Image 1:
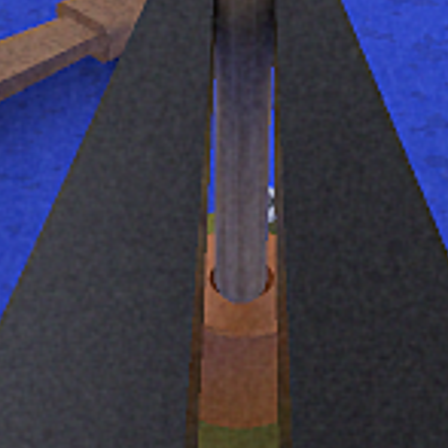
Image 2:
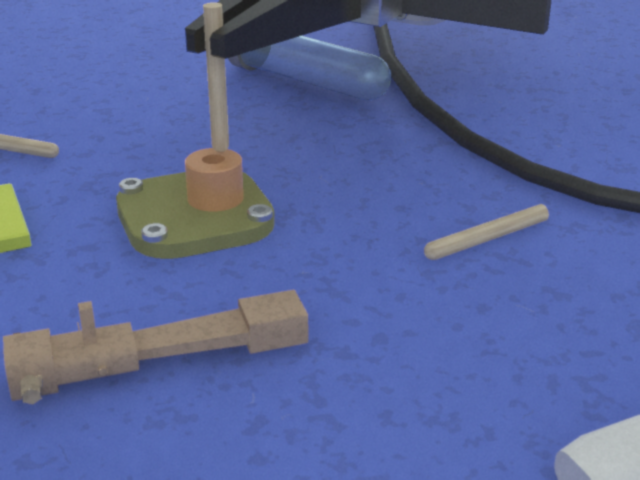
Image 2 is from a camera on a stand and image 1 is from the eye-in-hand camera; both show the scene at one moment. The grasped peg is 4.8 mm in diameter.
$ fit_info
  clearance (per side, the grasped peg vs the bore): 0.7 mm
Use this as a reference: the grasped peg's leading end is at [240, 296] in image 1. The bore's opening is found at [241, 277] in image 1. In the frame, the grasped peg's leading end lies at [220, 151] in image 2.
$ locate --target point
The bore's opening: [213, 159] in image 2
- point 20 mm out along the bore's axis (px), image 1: [244, 105]
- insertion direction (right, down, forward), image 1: [-0.02, 0.87, 0.49]
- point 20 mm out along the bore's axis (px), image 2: [209, 90]
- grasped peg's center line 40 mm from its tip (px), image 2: [212, 9]
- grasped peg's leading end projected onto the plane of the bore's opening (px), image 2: [221, 154]
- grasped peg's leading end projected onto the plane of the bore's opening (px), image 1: [240, 303]

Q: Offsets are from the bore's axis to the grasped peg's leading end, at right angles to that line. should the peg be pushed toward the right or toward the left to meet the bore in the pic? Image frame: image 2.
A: toward the left

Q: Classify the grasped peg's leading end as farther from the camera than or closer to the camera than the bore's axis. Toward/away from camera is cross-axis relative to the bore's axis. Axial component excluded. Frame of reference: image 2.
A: farther

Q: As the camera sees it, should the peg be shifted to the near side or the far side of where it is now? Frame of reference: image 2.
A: the near side
